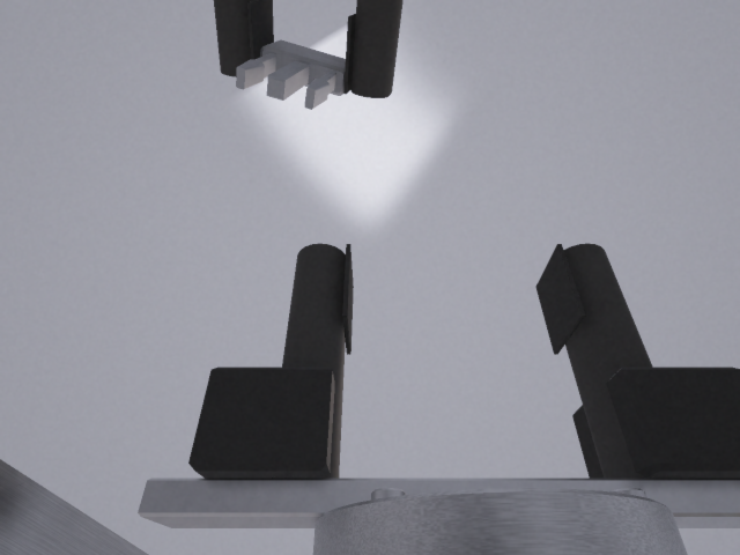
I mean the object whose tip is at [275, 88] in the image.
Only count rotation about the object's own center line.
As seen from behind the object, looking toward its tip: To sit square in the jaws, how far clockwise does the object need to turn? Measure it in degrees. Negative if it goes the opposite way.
7.2
